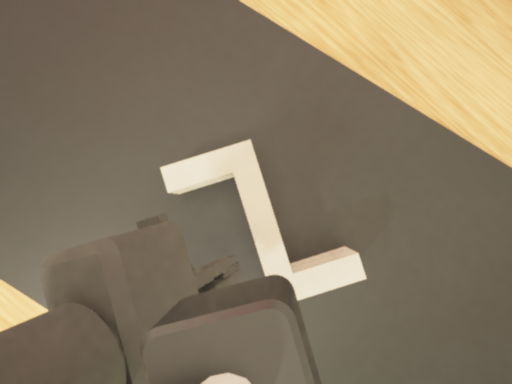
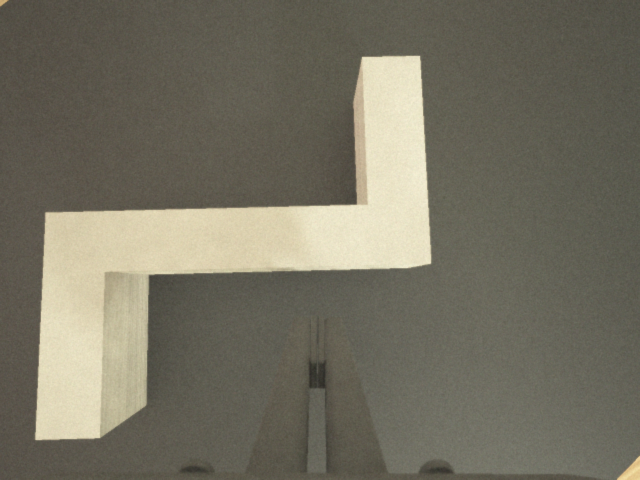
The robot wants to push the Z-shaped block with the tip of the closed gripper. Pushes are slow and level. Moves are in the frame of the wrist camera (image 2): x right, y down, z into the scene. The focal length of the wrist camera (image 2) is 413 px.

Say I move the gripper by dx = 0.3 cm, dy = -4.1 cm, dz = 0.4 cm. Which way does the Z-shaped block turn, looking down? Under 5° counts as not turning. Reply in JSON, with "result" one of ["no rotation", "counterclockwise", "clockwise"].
{"result": "counterclockwise"}

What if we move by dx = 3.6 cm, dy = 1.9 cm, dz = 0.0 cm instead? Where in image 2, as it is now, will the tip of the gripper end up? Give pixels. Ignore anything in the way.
[432, 390]

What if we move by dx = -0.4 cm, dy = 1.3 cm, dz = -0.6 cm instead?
[305, 377]

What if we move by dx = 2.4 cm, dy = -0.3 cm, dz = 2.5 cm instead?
[383, 306]

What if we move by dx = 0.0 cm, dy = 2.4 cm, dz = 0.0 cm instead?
[317, 405]
